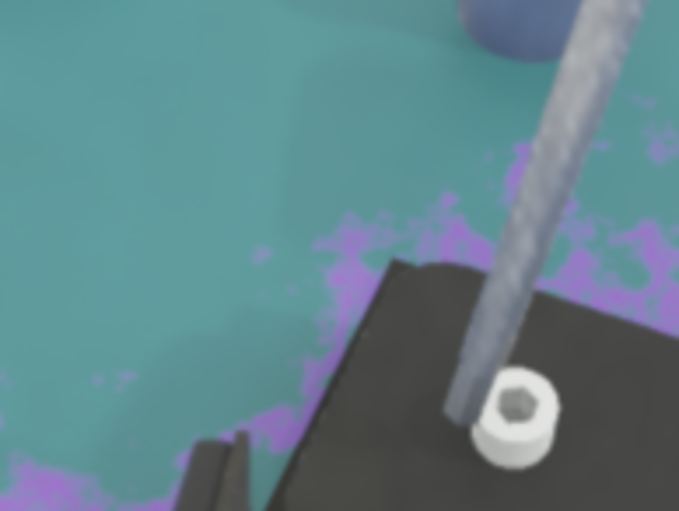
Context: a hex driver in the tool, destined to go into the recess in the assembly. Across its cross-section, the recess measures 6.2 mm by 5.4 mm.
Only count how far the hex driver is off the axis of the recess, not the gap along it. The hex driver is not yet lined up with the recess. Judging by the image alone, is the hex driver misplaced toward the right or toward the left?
Toward the left
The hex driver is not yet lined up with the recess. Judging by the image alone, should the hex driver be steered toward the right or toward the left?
Toward the right
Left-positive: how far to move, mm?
-7 mm
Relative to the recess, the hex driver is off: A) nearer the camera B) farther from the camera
A
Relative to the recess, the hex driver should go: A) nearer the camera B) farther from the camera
B
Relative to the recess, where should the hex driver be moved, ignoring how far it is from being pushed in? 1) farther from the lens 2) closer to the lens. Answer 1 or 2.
1
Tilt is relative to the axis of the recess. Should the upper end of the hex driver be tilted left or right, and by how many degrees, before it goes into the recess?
Left, 10 degrees
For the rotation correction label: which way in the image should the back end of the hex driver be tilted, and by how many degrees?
Left, 10°
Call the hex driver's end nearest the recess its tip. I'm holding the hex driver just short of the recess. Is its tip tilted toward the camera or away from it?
Toward the camera.
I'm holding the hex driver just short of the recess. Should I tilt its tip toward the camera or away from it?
Away from the camera.
